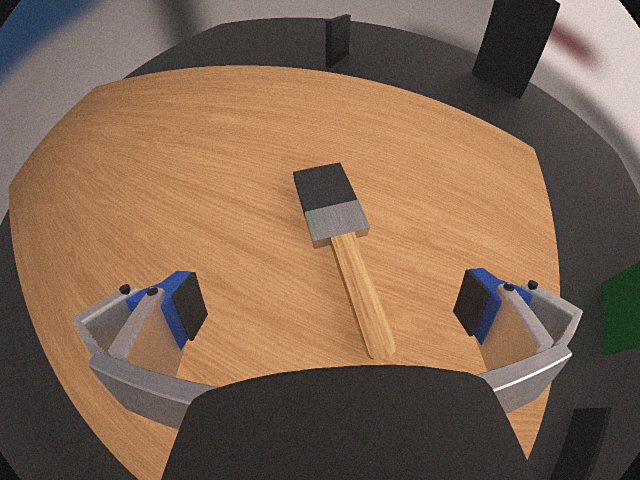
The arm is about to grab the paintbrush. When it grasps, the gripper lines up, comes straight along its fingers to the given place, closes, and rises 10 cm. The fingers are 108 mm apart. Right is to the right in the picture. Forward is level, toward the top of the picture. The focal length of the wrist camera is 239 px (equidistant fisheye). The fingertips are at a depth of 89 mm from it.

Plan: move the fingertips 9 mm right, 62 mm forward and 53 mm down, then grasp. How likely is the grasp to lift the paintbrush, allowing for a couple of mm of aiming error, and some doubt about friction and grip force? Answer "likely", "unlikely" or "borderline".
borderline

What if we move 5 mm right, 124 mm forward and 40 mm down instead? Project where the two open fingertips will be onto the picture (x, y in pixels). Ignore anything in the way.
(266, 155) and (397, 155)

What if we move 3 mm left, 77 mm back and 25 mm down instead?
(213, 450) and (435, 448)

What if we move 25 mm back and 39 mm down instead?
(230, 356) and (428, 353)

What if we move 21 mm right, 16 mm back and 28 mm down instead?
(264, 342) and (468, 330)

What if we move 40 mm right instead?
(295, 298) and (519, 283)

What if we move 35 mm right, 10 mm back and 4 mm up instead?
(281, 322) and (523, 302)
